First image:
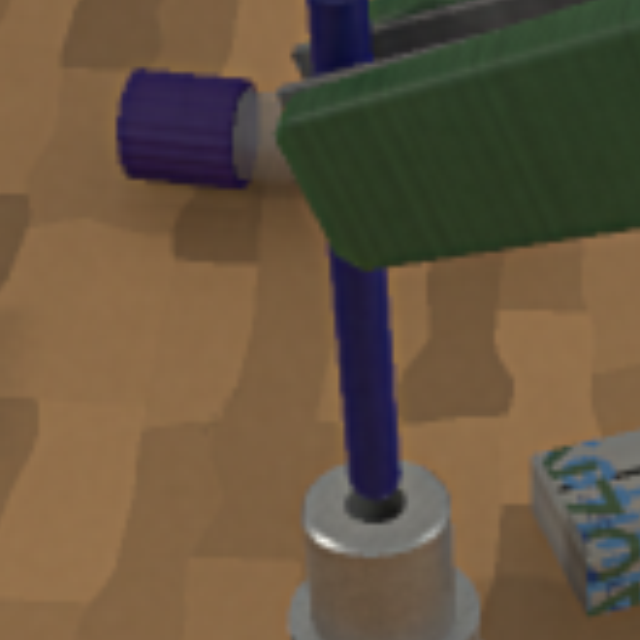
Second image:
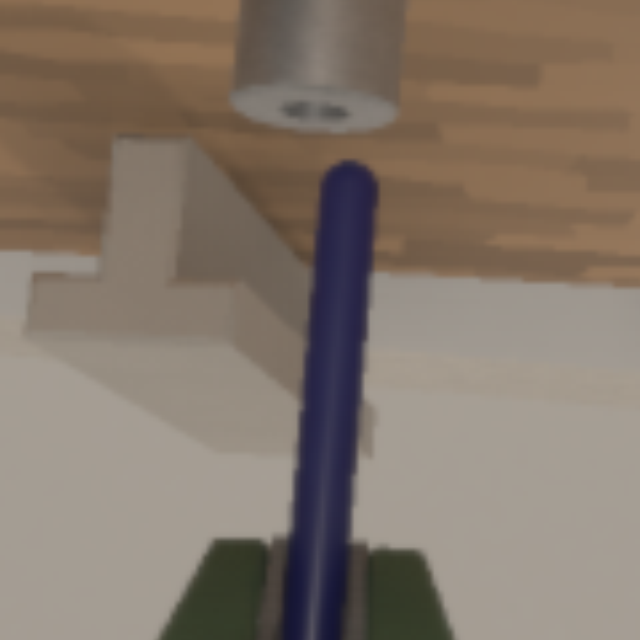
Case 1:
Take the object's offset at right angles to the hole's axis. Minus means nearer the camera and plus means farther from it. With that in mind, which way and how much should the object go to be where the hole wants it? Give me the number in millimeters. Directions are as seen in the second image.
+0.9 mm

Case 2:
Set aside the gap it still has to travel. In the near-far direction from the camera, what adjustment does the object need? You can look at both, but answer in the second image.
Move it farther from the camera.

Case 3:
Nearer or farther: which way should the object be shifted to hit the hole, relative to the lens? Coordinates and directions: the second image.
Farther

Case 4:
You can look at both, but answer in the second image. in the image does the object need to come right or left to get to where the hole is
left
